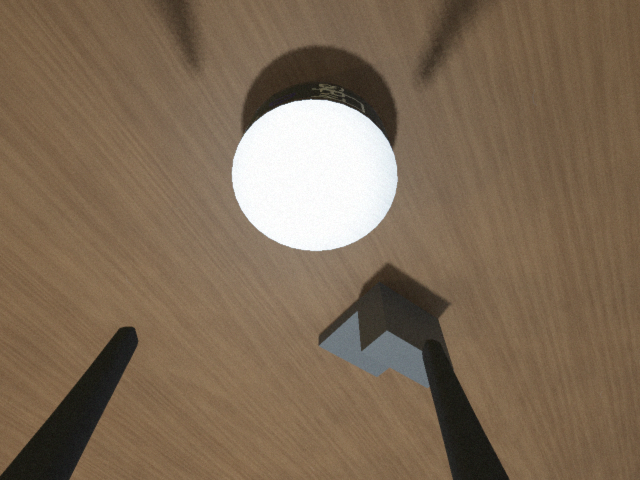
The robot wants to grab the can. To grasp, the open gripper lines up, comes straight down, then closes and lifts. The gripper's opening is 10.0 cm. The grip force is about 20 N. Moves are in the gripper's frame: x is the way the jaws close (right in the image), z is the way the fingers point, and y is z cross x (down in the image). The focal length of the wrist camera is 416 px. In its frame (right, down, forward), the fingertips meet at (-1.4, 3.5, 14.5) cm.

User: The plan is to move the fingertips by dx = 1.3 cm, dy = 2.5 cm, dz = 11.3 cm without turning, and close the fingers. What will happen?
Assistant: It slips out as the fingers close.

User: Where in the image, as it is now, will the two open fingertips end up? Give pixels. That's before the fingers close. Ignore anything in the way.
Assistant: (237, 225) and (401, 232)

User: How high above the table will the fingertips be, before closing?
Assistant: 1.6 cm

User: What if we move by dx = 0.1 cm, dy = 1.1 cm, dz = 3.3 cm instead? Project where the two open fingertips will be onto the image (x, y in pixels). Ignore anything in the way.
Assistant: (172, 294) and (405, 304)

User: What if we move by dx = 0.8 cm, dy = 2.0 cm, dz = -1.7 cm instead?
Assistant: (152, 415) and (445, 427)

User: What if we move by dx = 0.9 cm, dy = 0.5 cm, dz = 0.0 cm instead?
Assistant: (164, 345) and (445, 358)
